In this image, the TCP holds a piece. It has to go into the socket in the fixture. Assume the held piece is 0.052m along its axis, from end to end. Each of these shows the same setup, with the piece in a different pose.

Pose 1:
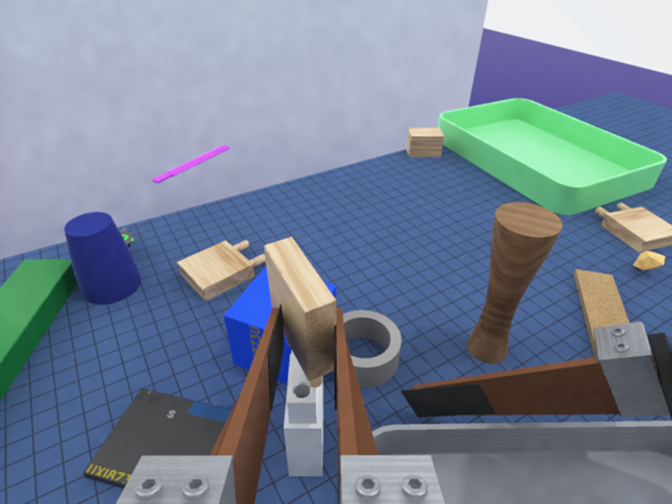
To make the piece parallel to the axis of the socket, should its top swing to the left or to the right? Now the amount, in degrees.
1° right
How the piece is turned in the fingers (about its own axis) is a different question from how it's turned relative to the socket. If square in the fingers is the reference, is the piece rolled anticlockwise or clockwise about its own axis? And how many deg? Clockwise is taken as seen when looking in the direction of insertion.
27° anticlockwise
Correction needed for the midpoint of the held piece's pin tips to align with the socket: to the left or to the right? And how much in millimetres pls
0.2 mm left
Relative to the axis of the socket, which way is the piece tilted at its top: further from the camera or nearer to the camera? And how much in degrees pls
3° nearer
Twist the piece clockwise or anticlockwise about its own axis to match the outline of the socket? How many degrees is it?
27° clockwise

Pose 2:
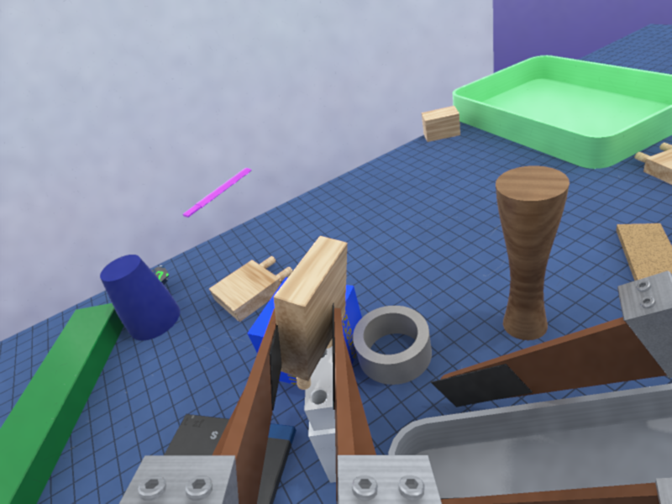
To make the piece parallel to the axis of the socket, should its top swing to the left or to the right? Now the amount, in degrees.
12° left
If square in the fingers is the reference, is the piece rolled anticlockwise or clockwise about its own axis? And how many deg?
23° clockwise
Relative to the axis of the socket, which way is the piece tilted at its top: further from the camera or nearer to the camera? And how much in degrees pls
5° nearer
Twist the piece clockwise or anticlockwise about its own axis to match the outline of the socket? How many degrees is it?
23° anticlockwise

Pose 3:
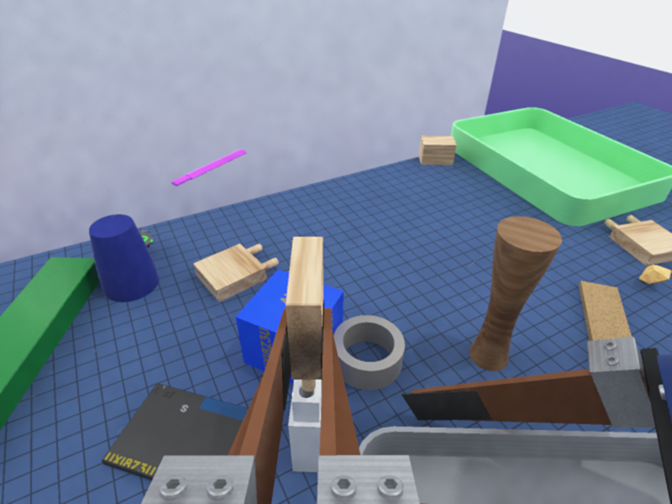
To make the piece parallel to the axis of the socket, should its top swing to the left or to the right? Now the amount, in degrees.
0°
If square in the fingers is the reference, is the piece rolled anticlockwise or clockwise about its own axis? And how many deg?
0°
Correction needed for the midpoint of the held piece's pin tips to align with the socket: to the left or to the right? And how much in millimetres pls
0.6 mm left
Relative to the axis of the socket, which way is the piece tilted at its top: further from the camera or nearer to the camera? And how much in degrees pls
0°
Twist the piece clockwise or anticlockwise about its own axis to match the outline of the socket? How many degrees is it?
2° clockwise

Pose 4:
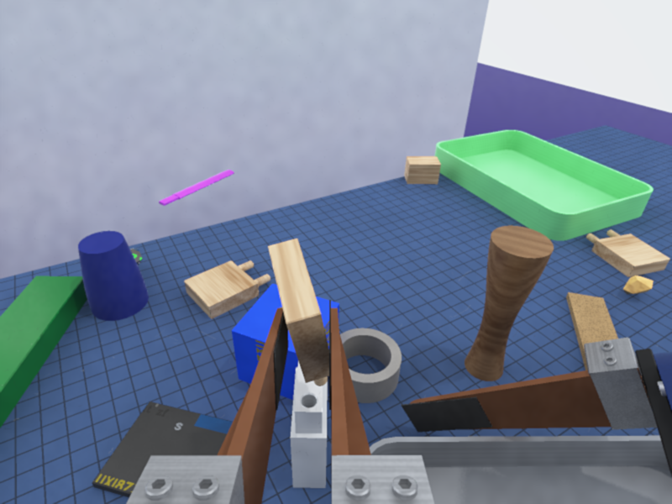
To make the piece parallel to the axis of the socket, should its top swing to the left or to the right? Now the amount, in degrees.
8° right
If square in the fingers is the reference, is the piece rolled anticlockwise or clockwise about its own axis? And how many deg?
15° anticlockwise
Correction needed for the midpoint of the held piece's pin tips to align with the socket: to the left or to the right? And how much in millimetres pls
1.9 mm left
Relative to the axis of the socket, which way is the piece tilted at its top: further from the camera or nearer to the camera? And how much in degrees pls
11° nearer
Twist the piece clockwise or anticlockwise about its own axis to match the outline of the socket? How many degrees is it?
14° clockwise

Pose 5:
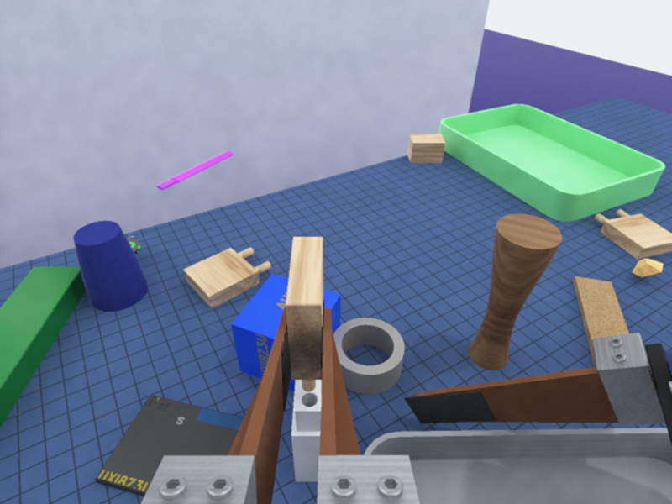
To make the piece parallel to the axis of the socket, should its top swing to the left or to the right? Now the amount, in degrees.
0°
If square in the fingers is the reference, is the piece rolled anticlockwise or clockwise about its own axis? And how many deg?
0°
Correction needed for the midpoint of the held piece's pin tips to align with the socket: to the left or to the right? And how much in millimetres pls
0.0 mm
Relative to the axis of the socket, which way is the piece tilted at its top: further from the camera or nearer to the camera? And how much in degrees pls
0°
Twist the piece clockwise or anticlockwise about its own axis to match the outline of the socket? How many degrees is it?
0°

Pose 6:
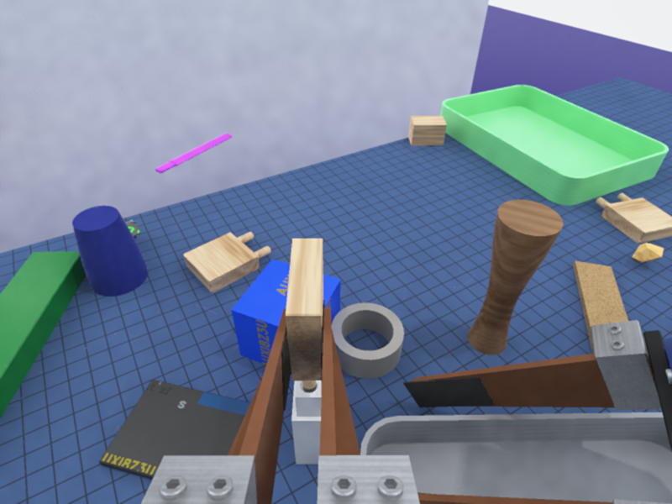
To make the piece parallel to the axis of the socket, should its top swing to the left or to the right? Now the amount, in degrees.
0°
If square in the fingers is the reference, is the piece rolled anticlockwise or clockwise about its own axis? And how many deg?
0°
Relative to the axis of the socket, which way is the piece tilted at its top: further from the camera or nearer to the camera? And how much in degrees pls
3° nearer
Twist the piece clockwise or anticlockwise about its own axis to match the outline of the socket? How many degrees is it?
0°

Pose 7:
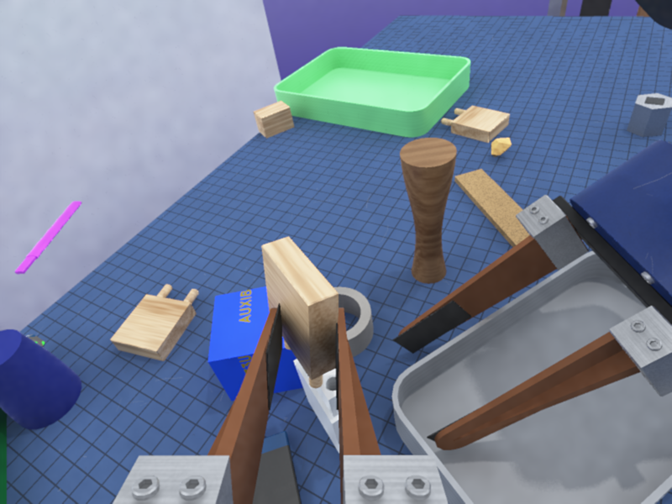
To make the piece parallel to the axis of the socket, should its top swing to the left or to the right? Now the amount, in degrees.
10° left
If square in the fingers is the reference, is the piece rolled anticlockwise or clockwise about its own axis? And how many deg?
30° anticlockwise
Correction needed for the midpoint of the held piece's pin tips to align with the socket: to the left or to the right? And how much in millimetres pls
7.1 mm right
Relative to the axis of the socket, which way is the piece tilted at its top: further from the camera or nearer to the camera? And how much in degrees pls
3° further
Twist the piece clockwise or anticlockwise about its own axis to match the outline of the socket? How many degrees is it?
1° clockwise
